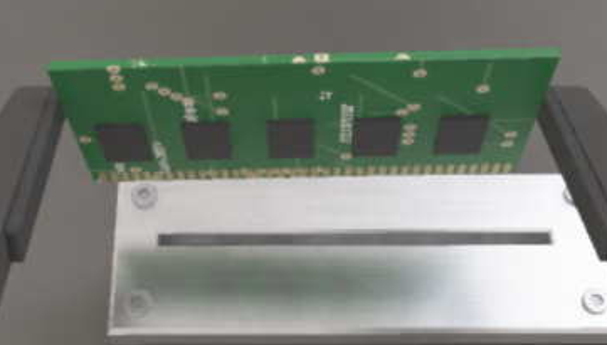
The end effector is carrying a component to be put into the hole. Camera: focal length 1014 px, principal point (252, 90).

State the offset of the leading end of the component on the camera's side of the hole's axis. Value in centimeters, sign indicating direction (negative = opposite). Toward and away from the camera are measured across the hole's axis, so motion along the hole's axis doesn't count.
-0.3
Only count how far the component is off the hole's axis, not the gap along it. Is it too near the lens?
No
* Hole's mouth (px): (353, 237)
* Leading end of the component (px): (302, 174)
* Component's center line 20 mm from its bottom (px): (301, 120)
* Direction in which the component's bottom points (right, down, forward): [0.05, 0.51, 0.86]
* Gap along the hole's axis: 1.9 cm
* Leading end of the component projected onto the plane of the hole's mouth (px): (299, 216)
